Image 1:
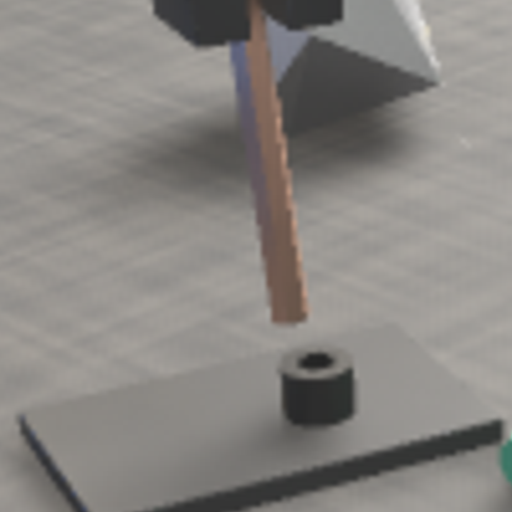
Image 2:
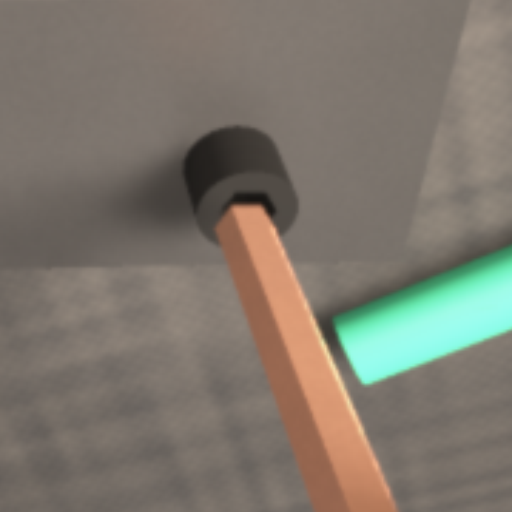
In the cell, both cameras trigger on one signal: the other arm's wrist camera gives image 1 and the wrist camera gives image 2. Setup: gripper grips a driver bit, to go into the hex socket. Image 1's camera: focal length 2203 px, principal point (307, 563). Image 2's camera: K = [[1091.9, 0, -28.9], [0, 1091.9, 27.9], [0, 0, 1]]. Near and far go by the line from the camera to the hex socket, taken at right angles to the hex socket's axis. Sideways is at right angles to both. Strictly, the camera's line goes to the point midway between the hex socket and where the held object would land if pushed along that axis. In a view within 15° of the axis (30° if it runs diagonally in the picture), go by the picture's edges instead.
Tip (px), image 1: (291, 320)
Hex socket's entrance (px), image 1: (316, 361)
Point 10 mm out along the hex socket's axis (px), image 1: (312, 298)
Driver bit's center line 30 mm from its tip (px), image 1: (260, 115)
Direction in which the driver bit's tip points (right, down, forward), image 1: [0.14, 0.90, 0.41]
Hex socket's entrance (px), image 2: (247, 212)
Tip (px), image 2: (243, 226)
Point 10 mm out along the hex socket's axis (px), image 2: (271, 279)
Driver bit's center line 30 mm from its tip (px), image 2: (331, 449)
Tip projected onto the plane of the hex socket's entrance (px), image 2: (230, 188)
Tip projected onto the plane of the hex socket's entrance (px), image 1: (294, 356)
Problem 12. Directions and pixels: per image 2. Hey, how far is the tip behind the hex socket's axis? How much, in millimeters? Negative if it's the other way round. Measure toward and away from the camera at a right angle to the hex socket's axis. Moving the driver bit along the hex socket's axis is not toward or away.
-4
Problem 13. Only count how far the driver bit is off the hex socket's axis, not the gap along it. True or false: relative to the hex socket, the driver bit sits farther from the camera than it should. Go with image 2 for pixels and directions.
False
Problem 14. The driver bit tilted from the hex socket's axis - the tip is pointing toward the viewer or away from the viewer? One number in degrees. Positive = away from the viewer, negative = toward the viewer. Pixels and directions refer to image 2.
9
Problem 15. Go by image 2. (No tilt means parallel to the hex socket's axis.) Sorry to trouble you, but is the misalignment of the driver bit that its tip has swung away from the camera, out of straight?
Yes
